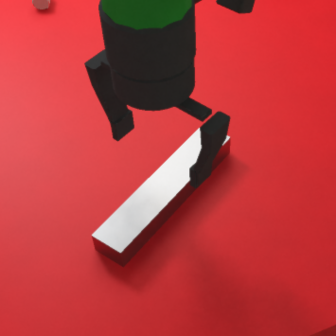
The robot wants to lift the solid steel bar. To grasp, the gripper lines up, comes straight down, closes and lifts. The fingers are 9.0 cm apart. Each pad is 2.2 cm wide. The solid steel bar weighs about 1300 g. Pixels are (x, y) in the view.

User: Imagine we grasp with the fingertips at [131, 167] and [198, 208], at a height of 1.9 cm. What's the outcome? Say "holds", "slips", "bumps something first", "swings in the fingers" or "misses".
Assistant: holds
